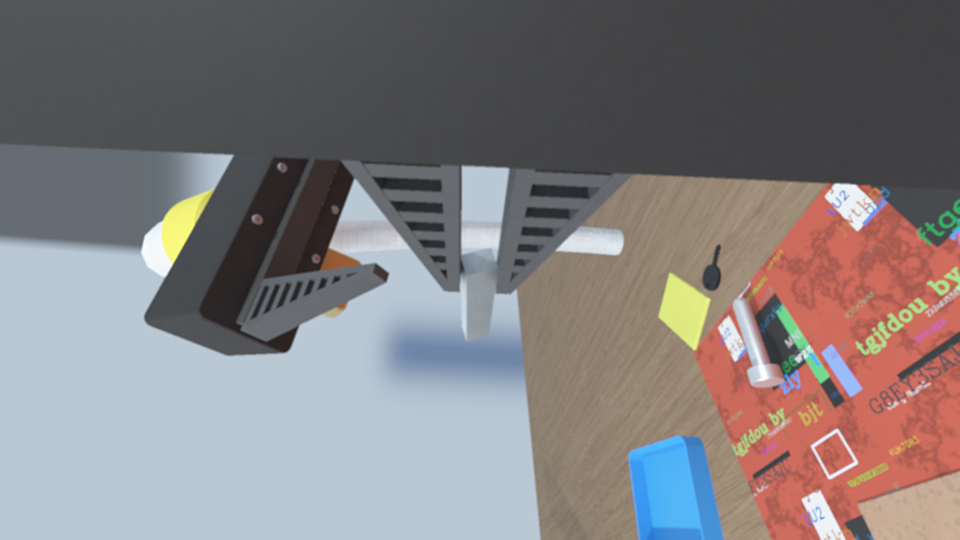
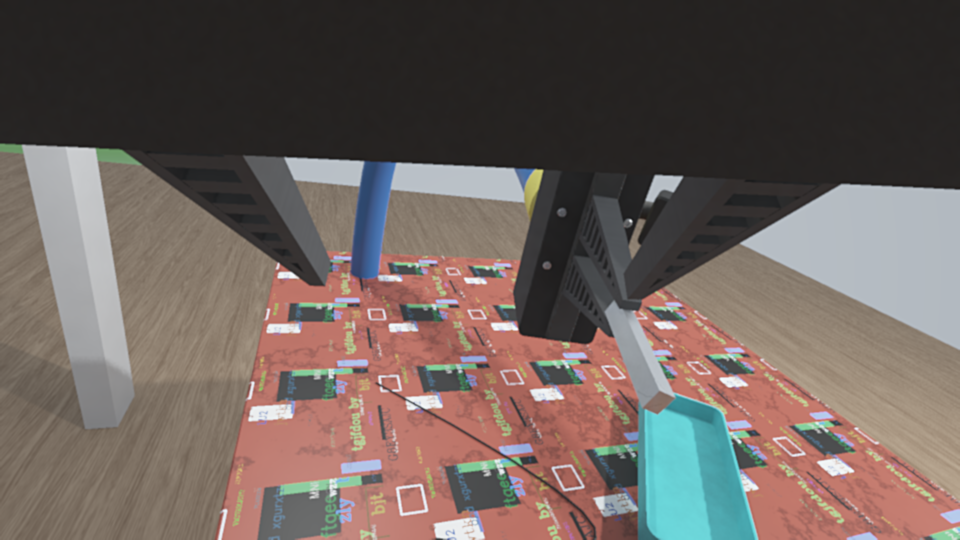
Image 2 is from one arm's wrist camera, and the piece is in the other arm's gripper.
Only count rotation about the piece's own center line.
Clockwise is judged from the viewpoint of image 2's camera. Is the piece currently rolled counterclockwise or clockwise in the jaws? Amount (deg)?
Clockwise, 18°
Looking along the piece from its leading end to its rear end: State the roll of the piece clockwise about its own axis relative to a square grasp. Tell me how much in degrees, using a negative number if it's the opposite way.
+18
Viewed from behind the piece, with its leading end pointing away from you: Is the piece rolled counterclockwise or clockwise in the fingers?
Counterclockwise
